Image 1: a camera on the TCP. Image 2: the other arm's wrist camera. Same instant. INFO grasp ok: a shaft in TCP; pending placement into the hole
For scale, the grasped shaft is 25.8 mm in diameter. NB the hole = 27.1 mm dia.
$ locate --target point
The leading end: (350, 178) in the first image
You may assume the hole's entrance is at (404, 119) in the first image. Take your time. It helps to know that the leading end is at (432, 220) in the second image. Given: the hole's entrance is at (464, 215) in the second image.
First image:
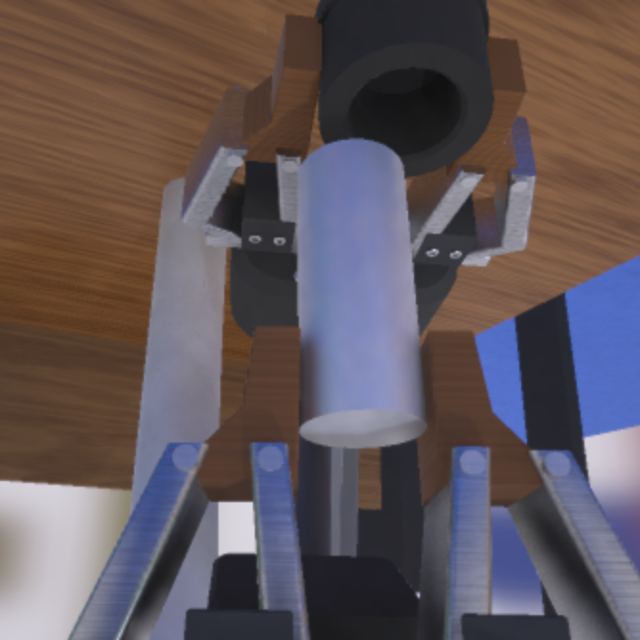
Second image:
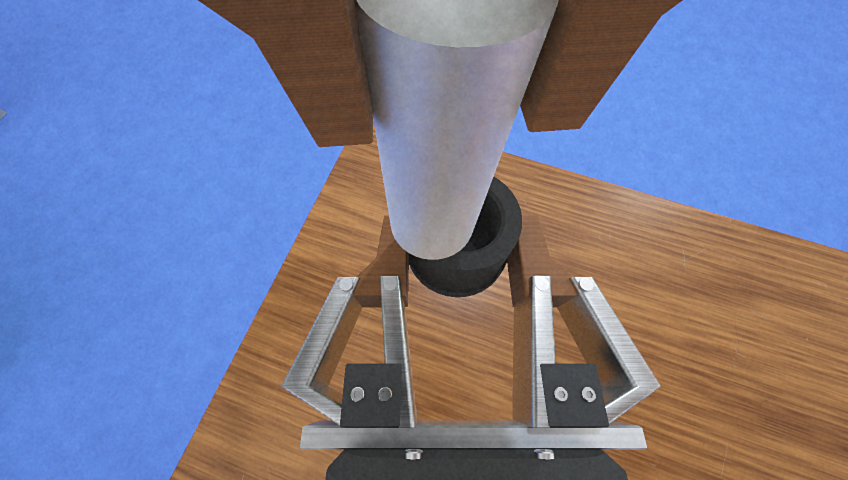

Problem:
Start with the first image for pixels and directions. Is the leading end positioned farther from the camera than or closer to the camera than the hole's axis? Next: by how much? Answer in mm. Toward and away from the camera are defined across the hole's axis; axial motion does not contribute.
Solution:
farther, 5 mm

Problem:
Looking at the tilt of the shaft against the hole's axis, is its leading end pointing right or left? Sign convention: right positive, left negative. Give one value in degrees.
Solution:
-1

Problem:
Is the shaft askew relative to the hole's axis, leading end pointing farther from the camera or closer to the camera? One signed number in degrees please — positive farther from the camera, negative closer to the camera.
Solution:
0

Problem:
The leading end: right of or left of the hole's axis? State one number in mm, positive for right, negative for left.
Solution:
-14
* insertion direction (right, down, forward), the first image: [0.02, -0.92, 0.38]
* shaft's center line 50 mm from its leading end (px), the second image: (445, 79)
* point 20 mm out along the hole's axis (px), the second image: (471, 182)
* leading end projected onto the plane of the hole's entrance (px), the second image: (431, 236)
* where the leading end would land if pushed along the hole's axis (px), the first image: (349, 141)

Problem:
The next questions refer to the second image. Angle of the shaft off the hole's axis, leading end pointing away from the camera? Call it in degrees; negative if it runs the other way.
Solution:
0

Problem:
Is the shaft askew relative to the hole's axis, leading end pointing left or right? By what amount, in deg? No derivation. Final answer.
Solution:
left, 1°
